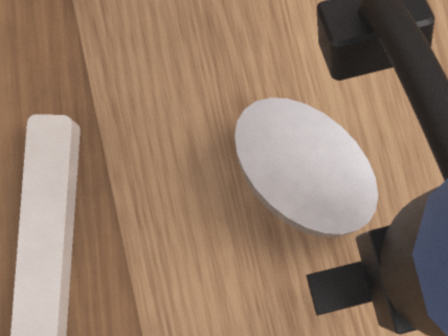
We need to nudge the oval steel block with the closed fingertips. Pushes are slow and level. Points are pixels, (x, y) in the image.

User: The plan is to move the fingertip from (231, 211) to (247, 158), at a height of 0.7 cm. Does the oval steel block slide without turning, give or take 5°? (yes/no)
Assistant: no
